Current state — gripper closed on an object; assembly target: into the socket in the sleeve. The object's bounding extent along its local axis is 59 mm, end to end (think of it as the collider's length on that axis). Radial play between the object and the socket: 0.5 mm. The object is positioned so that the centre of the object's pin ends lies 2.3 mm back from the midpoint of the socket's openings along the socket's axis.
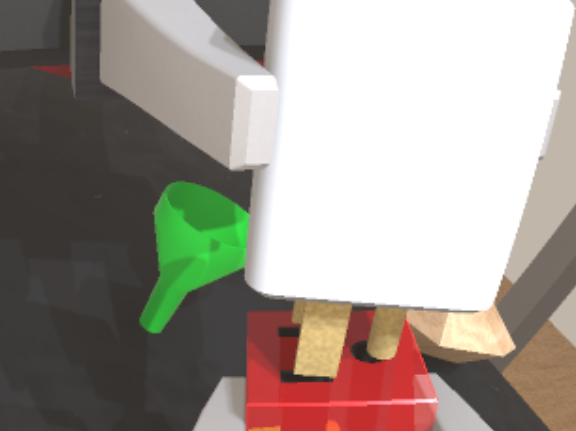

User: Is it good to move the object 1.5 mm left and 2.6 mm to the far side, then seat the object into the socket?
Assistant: No. Tilt the object's back end 6° left and 4° to the far side, pivoting on its tip. Then make that move, and slide it straight in.
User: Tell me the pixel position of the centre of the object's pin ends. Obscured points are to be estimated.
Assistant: [344, 349]
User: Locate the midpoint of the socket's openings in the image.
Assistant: [334, 352]
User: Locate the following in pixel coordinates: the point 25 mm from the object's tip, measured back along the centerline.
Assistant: [374, 208]
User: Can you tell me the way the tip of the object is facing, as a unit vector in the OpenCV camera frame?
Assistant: [-0.09, 0.87, 0.49]
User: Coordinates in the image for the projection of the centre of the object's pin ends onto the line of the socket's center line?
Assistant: [335, 340]
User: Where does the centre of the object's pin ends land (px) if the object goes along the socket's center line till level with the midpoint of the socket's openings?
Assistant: [343, 361]
